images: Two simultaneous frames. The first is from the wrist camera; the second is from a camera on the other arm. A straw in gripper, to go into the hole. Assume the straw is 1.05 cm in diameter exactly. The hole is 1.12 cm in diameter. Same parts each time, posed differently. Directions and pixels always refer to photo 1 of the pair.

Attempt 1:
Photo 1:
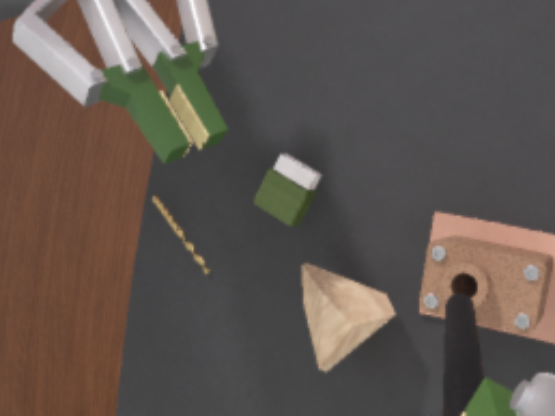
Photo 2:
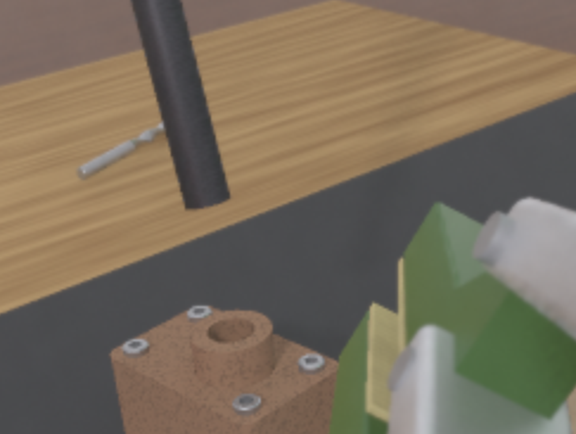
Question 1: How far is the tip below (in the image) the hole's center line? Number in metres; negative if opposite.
0.0035
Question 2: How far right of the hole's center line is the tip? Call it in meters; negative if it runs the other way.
0.0051
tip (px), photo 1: (459,307)

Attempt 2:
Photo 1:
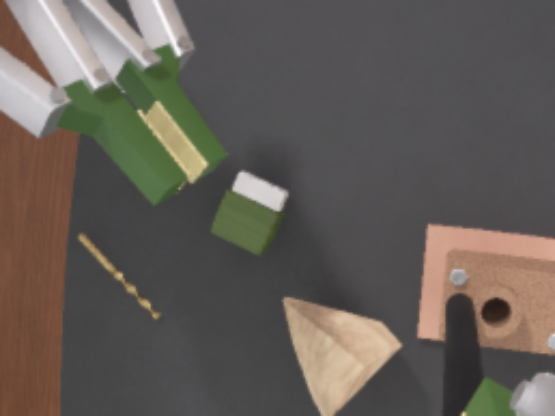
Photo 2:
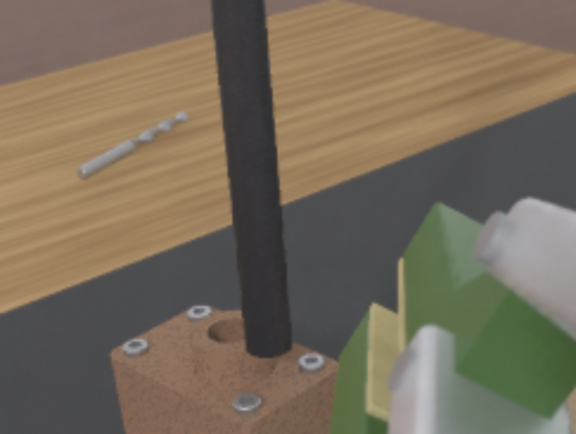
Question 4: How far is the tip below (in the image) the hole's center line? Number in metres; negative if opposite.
-0.0018
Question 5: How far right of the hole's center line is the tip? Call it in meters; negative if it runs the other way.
-0.0135
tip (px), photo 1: (459,307)
